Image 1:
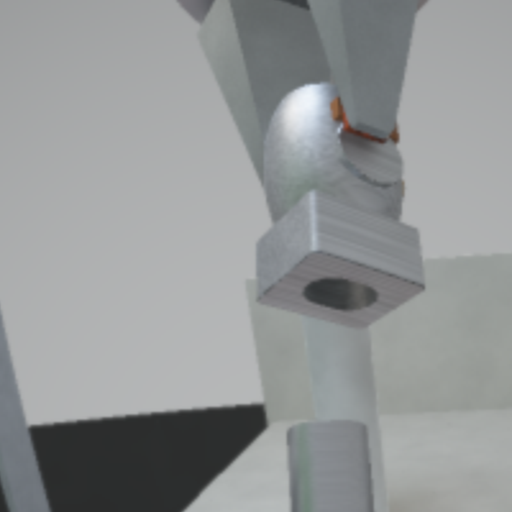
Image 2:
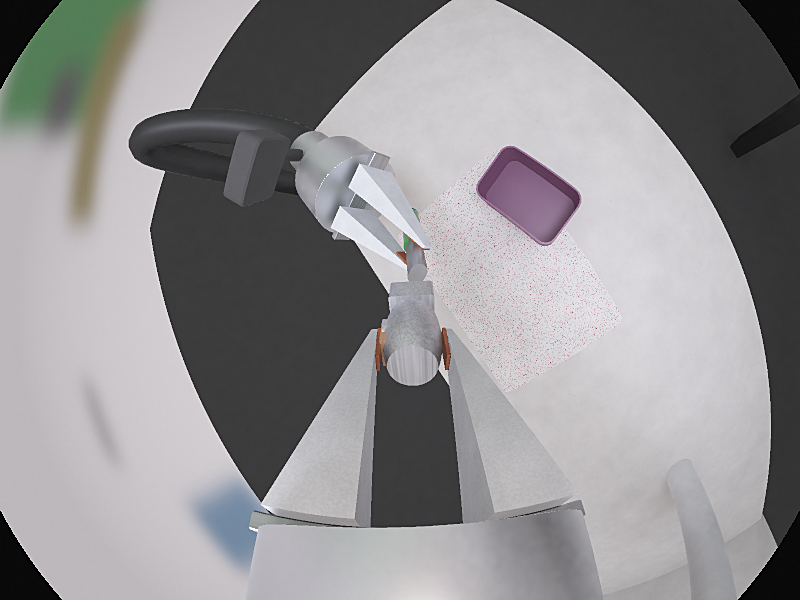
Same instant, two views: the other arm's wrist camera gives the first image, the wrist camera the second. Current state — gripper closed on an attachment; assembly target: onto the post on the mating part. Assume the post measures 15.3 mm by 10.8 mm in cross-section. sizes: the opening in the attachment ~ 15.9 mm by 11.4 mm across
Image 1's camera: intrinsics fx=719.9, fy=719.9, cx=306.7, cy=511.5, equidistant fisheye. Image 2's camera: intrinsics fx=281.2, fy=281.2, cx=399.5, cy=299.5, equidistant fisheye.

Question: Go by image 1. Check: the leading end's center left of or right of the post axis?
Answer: Right
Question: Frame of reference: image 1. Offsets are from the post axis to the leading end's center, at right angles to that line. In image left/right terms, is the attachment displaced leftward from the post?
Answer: No
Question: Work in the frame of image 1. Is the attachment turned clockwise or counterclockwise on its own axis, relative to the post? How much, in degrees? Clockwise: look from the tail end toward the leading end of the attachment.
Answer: Counterclockwise, 29°
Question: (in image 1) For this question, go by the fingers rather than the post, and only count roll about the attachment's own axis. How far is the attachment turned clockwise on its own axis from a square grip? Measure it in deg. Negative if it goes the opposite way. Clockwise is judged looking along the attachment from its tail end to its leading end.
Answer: -4
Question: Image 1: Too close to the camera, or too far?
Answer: Too close.
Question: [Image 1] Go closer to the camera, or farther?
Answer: Farther.
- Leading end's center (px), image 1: (340, 294)
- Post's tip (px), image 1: (327, 430)
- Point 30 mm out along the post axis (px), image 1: (317, 293)
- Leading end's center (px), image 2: (412, 302)
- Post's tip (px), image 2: (417, 274)
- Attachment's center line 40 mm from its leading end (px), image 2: (412, 352)
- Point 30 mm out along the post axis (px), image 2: (420, 300)
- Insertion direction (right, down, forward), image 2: [0.00, -0.55, 0.84]
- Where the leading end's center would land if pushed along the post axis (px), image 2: (410, 278)
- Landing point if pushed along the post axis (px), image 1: (351, 425)
